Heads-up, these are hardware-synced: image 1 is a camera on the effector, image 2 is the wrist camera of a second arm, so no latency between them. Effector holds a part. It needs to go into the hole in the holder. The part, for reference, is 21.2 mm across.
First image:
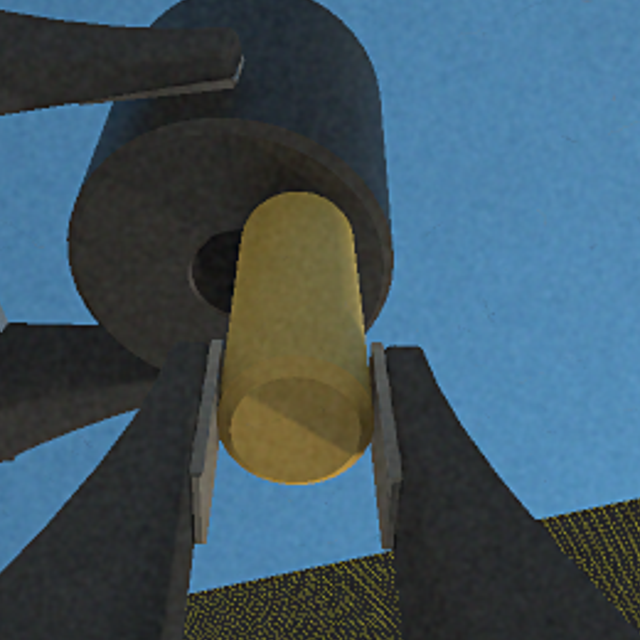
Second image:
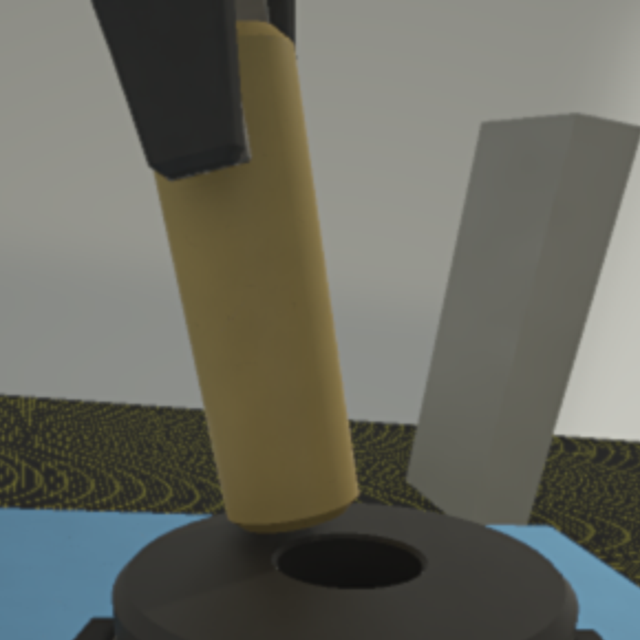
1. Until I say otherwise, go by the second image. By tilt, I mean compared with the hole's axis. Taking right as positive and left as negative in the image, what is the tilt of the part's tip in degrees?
10.7°

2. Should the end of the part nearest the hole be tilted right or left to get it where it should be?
left

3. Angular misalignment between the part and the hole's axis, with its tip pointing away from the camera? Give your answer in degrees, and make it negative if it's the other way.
-3.2

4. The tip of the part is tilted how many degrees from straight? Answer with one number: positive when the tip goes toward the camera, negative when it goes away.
+3.2°

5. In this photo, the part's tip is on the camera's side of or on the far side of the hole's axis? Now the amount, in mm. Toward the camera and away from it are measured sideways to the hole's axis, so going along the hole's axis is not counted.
Far side, 12.2 mm

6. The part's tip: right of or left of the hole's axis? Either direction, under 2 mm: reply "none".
Left
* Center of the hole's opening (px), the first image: [244, 277]
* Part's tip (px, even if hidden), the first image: [297, 241]
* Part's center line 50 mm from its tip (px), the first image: [295, 382]
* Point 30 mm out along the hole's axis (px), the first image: [232, 379]
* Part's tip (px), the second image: [294, 515]
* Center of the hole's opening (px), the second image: [349, 558]
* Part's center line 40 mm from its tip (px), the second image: [244, 238]
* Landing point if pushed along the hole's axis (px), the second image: [294, 530]
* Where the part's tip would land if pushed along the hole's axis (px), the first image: [297, 233]

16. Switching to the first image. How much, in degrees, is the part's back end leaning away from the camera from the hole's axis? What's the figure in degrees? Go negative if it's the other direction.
-11.2

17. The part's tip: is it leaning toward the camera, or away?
away

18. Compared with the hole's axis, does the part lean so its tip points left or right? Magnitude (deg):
Left, 0.4°

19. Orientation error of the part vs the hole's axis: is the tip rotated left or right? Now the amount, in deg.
Left, 0.4°
